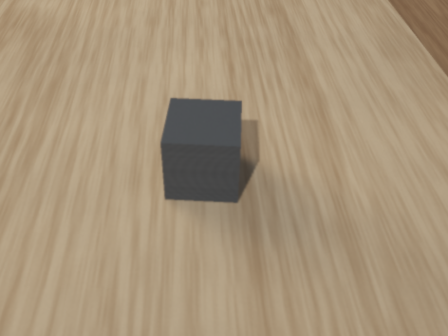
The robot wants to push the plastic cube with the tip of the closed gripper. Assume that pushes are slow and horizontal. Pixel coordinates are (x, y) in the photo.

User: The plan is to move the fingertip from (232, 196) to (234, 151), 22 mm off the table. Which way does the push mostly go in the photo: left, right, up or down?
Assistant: up

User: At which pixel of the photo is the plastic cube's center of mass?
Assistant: (203, 149)

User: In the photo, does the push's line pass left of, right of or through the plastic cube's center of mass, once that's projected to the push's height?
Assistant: Right of it

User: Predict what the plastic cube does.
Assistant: It slides, and turns counterclockwise by about 20° (seen from above).
